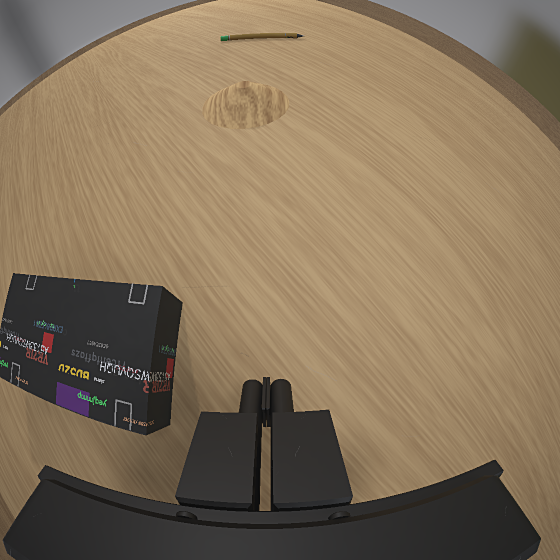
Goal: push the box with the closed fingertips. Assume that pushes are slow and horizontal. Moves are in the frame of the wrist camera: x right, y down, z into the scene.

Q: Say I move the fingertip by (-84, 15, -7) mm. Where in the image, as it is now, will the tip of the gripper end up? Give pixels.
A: (103, 402)

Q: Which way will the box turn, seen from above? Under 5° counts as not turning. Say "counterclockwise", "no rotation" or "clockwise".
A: clockwise

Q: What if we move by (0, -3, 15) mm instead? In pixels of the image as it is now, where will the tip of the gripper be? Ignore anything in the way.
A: (268, 369)

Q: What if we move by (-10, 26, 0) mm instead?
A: (247, 433)

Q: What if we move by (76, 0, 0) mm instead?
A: (424, 375)

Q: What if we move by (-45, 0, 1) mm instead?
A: (170, 379)

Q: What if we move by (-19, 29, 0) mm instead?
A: (228, 438)

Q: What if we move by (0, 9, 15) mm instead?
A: (268, 390)

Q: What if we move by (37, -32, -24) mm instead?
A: (370, 323)
